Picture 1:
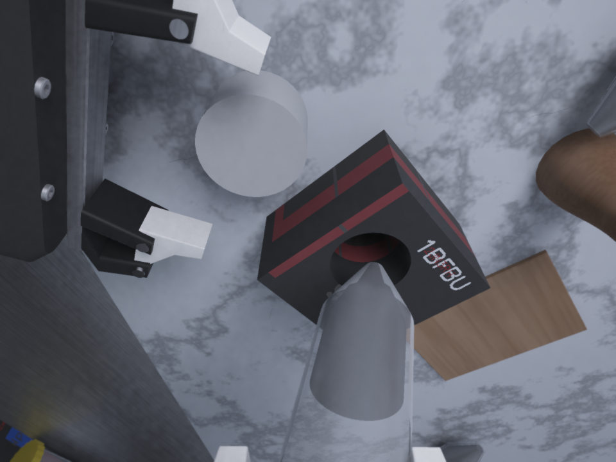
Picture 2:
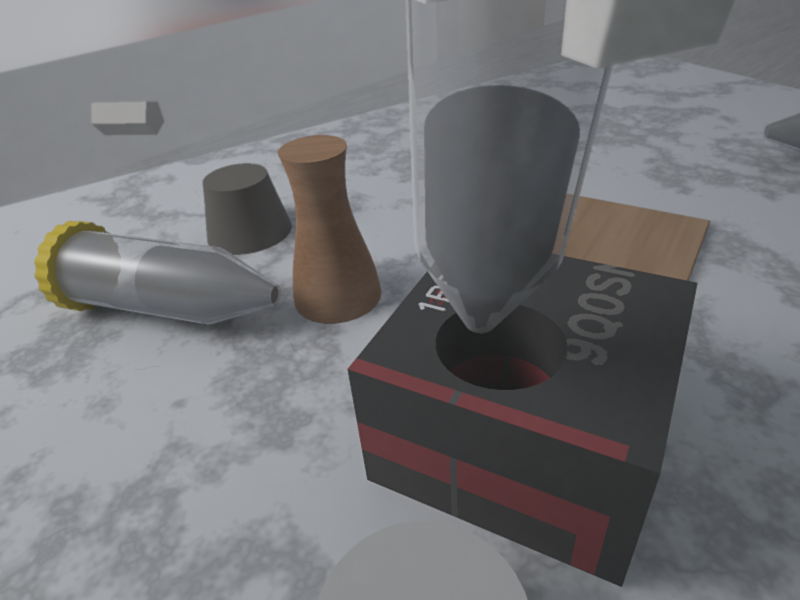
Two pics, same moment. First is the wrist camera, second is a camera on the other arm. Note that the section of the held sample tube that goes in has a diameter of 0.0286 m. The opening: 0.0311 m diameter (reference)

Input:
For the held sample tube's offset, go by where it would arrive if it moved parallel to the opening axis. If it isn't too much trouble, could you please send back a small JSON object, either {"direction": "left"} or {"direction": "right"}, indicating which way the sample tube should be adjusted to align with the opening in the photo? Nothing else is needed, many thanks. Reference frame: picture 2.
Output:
{"direction": "right"}
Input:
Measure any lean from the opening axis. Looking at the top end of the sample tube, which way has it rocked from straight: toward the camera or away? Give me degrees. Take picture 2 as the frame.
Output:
Toward the camera, 13°
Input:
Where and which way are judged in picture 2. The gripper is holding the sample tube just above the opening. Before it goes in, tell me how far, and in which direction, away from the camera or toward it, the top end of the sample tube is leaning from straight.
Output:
13 degrees, toward the camera
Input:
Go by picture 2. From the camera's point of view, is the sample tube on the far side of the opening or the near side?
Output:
The near side
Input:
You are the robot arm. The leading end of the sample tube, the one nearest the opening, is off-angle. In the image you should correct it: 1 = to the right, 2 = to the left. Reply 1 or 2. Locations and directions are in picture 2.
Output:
1
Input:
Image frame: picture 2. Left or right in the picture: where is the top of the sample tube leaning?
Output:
Right
